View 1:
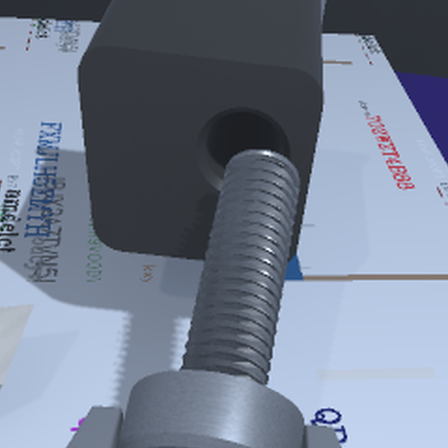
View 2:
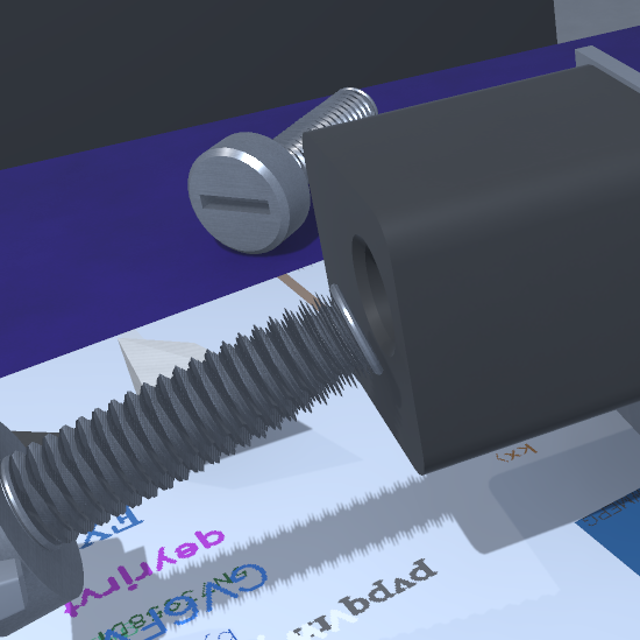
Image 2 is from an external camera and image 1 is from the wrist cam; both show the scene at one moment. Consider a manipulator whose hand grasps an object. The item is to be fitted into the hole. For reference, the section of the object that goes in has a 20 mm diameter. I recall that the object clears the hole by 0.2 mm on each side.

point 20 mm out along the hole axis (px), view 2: [270, 325]
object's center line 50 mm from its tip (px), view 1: [230, 344]

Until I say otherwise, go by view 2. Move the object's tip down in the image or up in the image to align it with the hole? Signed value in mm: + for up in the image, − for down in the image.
5.1

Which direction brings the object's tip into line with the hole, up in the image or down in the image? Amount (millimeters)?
up, 5.1 mm
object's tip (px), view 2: [360, 327]
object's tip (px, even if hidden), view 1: [262, 176]
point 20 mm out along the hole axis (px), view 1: [237, 198]
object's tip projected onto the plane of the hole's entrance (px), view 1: [263, 167]

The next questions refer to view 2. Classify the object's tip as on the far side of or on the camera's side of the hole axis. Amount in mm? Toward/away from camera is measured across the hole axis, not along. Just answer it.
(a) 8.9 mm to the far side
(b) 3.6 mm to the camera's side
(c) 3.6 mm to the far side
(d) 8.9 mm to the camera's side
b
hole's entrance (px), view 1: [243, 154]
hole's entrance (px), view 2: [372, 295]

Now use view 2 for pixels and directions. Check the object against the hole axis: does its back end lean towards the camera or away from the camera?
away

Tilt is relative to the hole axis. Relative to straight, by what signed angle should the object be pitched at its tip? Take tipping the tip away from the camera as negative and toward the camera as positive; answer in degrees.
-12°

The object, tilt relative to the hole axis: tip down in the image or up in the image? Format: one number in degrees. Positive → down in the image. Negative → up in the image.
-12

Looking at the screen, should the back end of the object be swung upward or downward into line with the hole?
upward
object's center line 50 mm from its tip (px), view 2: [116, 457]
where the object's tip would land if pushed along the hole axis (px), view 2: [384, 320]

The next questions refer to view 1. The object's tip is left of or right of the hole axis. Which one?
right

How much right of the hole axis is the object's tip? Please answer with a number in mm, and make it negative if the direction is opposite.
5.6
